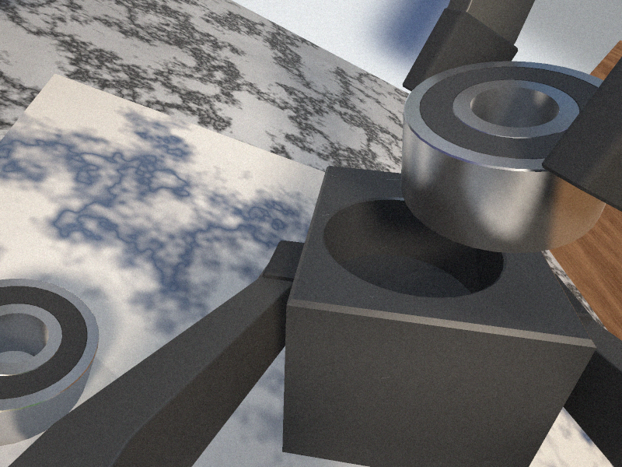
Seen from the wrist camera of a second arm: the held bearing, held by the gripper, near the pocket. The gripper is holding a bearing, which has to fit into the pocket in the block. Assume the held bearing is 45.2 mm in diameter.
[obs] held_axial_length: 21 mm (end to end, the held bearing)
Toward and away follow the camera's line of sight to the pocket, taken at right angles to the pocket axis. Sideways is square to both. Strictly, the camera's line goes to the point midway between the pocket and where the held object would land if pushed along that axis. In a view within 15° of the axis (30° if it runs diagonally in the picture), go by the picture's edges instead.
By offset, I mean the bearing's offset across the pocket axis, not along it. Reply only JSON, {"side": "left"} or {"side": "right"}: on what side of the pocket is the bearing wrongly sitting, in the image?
{"side": "right"}
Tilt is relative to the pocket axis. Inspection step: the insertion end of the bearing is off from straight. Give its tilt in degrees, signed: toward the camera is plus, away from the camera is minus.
-15°
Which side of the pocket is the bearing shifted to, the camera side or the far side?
The far side, 7.6 mm.
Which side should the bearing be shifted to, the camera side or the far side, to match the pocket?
The camera side, 7.6 mm.
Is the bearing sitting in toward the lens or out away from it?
out
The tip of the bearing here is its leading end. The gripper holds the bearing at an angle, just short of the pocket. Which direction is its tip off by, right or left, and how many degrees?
Right, 4 degrees
